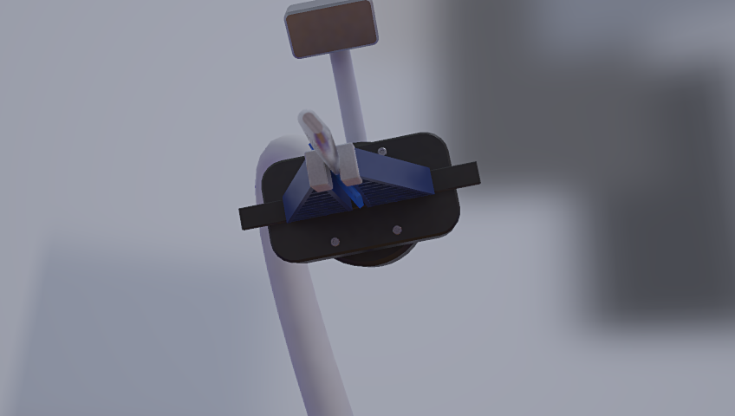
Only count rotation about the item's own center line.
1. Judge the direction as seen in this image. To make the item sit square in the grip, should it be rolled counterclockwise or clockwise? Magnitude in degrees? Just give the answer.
clockwise, 30 deg
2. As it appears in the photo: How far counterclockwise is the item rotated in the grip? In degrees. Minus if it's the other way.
+30
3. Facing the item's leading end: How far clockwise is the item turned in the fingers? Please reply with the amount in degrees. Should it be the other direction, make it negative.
-30
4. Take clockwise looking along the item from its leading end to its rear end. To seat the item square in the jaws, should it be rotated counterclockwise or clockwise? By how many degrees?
clockwise, 30 deg
